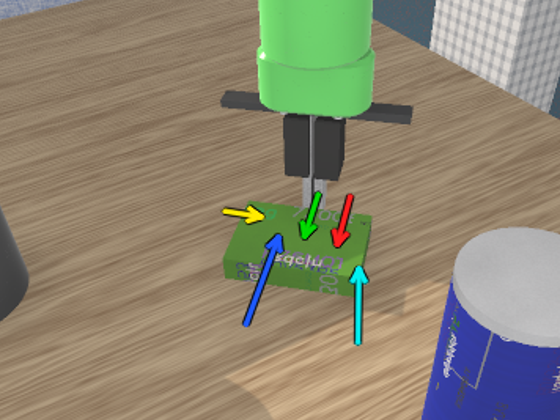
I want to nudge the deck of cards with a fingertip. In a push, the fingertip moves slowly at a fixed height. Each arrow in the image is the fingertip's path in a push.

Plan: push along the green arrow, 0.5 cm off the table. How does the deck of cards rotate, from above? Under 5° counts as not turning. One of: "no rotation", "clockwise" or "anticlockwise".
no rotation
